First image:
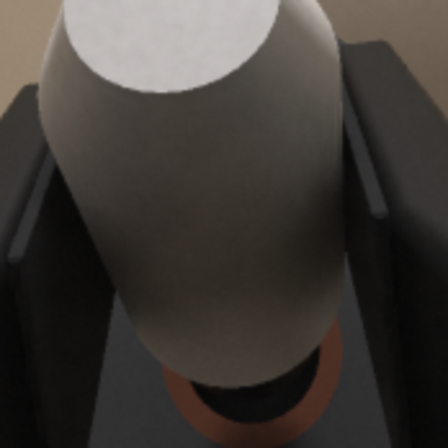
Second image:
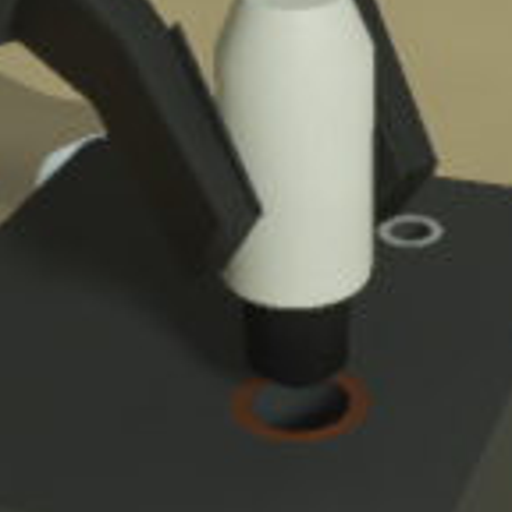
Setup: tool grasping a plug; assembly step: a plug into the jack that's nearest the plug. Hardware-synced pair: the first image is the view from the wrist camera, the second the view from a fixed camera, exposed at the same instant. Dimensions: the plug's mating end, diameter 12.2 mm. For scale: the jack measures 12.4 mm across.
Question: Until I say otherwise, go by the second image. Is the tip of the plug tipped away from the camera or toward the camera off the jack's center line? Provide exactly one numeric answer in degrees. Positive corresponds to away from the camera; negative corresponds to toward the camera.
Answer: +3
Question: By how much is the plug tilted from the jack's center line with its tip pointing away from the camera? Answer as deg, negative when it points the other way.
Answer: +3
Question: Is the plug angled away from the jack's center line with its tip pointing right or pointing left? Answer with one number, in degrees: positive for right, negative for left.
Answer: -1
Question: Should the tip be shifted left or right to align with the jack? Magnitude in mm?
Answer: 0 mm
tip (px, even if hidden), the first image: [246, 328]
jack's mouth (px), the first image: [250, 344]
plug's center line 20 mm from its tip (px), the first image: [224, 230]
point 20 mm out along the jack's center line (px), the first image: [231, 269]
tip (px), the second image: [297, 367]
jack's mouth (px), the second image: [298, 403]
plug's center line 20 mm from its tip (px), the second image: [295, 221]
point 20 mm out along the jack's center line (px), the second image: [293, 257]
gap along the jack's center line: 5 mm
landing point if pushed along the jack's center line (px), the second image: [298, 403]
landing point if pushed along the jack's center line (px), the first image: [251, 344]
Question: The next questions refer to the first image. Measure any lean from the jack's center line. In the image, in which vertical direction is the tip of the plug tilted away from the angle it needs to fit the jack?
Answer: Down
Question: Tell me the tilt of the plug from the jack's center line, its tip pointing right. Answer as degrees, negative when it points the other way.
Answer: 0
